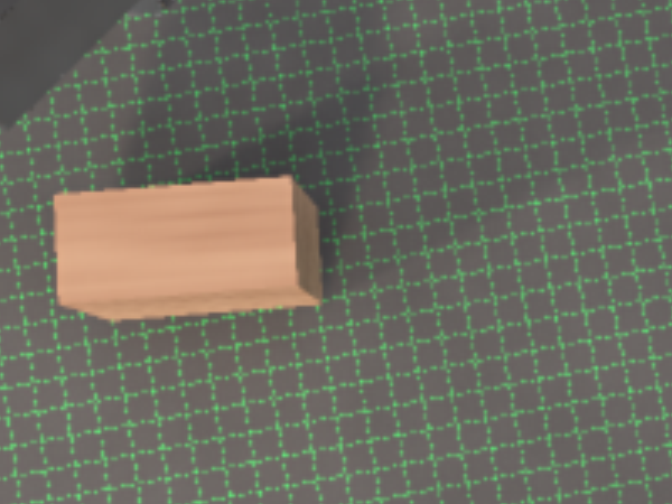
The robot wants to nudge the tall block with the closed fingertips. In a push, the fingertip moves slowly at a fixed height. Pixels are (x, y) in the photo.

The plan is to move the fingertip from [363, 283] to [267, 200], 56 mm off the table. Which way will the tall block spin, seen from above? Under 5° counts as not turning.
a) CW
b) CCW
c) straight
b
